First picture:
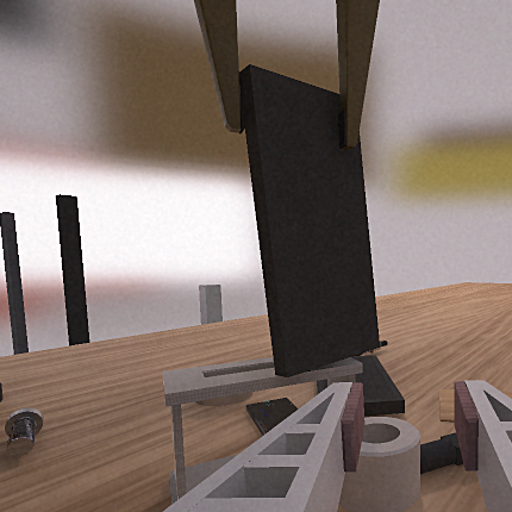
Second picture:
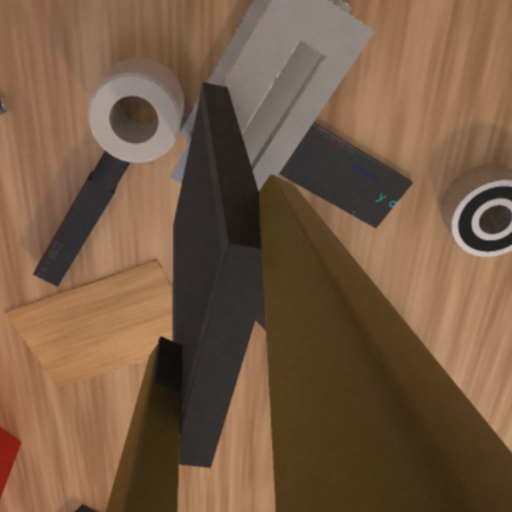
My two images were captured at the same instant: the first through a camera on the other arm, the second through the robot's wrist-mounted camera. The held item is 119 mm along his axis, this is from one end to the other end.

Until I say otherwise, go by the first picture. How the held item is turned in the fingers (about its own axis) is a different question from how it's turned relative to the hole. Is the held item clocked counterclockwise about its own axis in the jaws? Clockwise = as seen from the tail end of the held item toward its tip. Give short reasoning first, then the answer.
Across its tip, its midline runs from [281, 376] to [373, 346]
Square in the fingers, that would run from [273, 373] to [383, 348]
So it's rolled about 17° counterclockwise
Answer: Yes

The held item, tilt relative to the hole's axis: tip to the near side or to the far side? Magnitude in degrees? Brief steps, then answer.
If it were straight, the held item would be seen about 76° from end-on
It's seen about 77° from end-on
Its tail end leans 77 - 76 = 1° to the far side, so its tip points to the near side
Answer: Near side, 1°

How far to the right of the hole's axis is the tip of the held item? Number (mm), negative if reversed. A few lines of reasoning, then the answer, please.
Tip at [332, 360], hole at [270, 364]
Gap along the axis ≈ 1.9 mm
Pushed straight in, it lands at [332, 364]
Its miss has a component of 62.4 px right
Scale that way ≈ 2.25 px/mm
Offset = 62.4 / 2.25 = 27.7 mm
Answer: 27.7

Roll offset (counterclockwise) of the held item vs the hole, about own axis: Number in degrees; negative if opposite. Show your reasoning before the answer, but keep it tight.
Across its tip, its midline runs from [281, 376] to [373, 346]
Matched to the hole, that would run from [273, 373] to [383, 348]
So it's rolled about 17° counterclockwise
Answer: 17

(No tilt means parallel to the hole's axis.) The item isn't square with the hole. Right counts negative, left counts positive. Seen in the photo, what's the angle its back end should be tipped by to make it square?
-5°

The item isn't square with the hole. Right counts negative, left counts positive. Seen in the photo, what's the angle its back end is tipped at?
5°

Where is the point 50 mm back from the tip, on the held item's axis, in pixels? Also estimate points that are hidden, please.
[320, 250]

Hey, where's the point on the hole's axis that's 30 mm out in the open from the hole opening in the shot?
[268, 299]

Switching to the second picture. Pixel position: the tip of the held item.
[198, 159]

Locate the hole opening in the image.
[267, 119]

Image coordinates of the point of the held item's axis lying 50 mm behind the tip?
[204, 218]

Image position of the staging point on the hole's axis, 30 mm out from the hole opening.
[272, 150]

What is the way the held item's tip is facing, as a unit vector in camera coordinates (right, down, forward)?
[-0.07, -0.50, 0.86]

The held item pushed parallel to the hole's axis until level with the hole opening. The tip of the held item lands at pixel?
[199, 157]
